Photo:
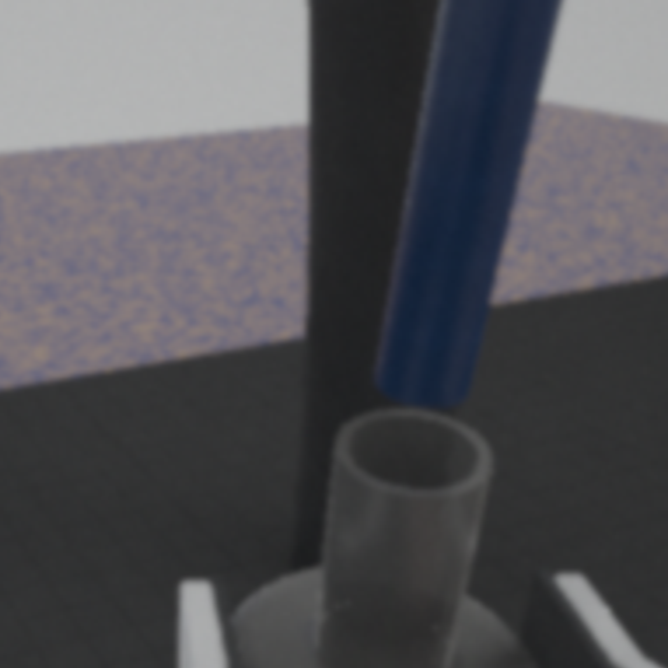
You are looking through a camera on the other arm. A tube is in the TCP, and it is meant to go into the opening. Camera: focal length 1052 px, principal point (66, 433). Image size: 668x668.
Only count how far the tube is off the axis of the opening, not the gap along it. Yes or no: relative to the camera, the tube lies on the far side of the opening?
Yes
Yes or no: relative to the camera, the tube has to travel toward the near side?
Yes
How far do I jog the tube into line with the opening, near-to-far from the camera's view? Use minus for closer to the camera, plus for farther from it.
-5.6 mm
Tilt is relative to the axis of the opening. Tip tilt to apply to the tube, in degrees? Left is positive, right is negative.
-2°
